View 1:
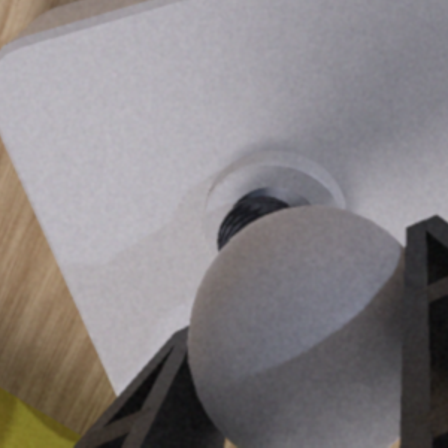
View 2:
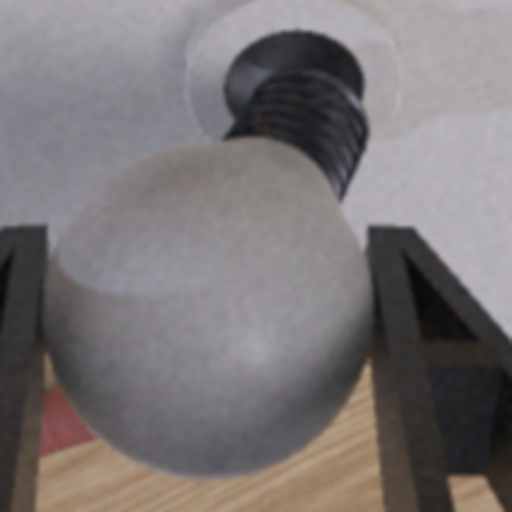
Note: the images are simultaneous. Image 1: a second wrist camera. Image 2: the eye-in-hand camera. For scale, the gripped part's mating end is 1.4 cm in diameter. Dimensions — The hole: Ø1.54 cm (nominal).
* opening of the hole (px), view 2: (294, 88)
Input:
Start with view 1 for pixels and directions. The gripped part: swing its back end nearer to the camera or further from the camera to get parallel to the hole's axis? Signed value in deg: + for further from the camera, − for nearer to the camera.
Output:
13.1
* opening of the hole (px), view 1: (273, 228)
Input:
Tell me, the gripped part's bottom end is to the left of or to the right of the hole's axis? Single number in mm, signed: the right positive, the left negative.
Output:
-2.2
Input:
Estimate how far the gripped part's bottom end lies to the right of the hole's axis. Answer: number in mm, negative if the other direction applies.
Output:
-2.2
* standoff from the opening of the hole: 3.3 mm
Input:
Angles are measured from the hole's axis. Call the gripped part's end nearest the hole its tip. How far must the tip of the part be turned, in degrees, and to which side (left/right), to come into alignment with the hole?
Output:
16.4 degrees, right
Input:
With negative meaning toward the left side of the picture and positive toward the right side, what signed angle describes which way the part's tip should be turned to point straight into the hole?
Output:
+16.4°
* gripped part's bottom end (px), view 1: (258, 236)
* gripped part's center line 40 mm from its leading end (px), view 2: (176, 367)
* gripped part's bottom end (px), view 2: (310, 118)
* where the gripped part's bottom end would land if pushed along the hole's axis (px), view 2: (308, 100)
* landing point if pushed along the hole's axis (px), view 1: (260, 225)
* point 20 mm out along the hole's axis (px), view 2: (305, 206)
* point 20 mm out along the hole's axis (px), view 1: (261, 306)
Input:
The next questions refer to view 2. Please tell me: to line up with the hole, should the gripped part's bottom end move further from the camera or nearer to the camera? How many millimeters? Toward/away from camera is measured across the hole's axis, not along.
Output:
nearer, 1.8 mm
